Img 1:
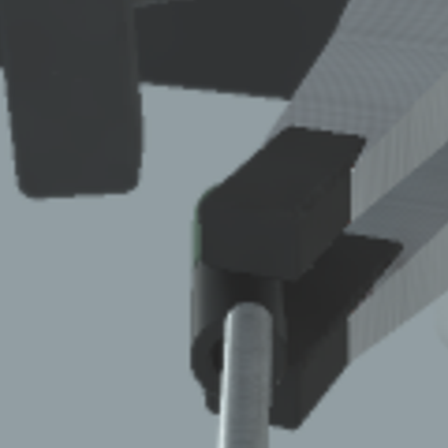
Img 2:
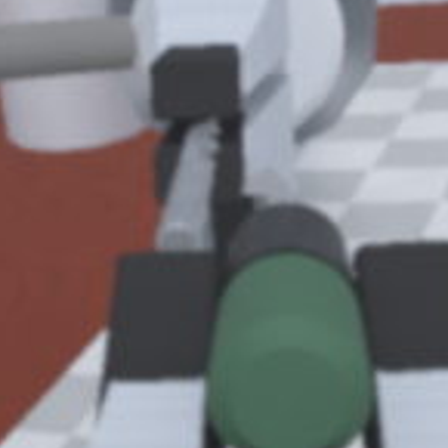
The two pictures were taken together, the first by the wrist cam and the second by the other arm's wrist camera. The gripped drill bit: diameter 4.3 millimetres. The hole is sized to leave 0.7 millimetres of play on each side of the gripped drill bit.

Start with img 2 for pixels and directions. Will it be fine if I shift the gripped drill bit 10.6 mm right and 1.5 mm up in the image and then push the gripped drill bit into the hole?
Not yet. Tilt the gripped drill bit's rear end 2° down in the image, pivoting on its leading end. Then make that move, and push it straight in.
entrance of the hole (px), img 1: (238, 360)
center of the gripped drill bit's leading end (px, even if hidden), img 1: (248, 320)
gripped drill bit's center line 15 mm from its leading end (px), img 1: (245, 397)
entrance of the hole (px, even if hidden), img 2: (288, 258)
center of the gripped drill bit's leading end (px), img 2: (177, 245)
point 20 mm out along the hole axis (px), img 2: (288, 212)
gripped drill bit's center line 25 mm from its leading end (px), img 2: (191, 187)
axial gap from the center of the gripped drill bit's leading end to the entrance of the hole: 11.4 mm
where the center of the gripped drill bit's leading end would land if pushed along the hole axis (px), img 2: (167, 274)
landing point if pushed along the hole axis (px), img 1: (246, 269)
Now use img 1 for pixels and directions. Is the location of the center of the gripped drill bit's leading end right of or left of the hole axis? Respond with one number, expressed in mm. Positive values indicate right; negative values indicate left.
+1.1
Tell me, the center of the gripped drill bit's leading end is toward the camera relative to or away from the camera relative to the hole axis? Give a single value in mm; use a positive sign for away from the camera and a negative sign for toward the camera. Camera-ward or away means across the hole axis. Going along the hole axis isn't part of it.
-10.7
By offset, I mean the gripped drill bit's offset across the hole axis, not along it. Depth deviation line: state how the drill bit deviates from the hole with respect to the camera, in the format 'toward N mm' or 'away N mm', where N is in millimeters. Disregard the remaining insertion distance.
toward 10.7 mm
